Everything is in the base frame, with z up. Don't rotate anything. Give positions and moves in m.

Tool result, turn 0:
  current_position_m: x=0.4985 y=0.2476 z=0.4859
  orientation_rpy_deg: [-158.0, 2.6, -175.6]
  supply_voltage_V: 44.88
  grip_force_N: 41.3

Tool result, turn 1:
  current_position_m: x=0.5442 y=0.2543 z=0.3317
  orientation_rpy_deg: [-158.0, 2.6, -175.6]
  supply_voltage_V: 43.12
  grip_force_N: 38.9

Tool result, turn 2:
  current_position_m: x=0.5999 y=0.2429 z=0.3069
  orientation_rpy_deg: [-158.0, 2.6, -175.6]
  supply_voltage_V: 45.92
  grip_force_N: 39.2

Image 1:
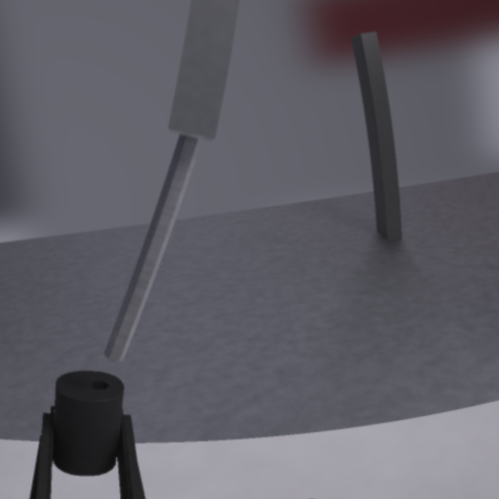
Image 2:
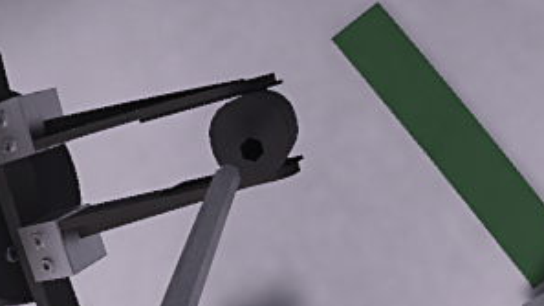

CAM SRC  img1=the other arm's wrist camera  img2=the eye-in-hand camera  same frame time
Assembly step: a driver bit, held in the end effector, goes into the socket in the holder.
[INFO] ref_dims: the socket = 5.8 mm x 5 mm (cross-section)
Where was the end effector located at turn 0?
x=0.4985 y=0.2476 z=0.4859
